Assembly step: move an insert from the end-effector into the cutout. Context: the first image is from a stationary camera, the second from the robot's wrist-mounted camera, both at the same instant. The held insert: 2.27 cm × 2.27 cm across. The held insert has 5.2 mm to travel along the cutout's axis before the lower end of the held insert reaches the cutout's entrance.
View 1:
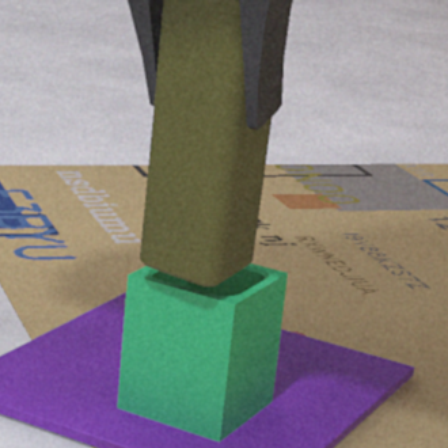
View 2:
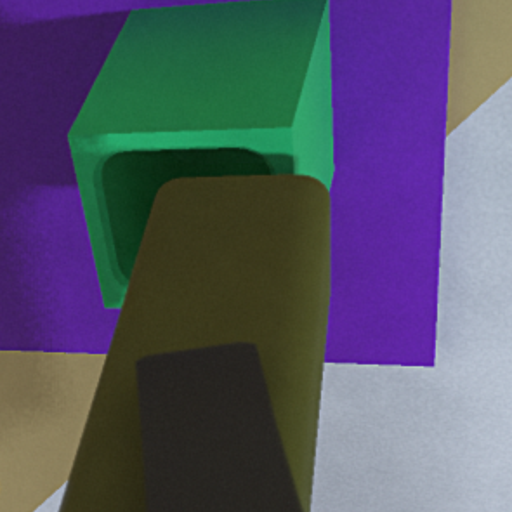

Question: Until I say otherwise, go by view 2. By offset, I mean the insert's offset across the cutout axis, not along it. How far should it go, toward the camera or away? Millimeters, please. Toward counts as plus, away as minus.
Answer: -3 mm

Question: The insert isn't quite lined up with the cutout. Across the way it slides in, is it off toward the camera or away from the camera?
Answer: toward

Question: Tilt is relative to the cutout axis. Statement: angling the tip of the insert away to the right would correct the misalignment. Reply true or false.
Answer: true

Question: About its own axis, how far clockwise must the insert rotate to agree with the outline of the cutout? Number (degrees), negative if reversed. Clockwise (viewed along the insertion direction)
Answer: -2

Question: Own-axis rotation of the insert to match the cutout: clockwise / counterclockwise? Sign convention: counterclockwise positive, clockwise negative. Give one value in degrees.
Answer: 2

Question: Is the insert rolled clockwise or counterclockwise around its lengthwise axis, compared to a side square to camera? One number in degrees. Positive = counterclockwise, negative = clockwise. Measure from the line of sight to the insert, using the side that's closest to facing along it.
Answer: 12

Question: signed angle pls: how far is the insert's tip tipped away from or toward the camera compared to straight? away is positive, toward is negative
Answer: +4°
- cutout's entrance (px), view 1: [209, 273]
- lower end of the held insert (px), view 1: [196, 263]
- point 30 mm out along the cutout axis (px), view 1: [220, 159]
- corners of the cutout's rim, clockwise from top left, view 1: [145, 274], [191, 251], [271, 272], [229, 297]
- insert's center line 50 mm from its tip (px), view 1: [218, 67]
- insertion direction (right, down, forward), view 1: [-0.08, 0.93, 0.37]
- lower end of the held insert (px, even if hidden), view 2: [244, 246]
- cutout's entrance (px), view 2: [188, 226]
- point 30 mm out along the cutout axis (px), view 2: [139, 368]
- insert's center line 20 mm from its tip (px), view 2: [226, 336]
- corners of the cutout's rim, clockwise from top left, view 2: [94, 155], [268, 150], [279, 294], [121, 291]
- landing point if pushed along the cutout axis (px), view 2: [250, 223]
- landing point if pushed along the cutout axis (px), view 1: [194, 283]
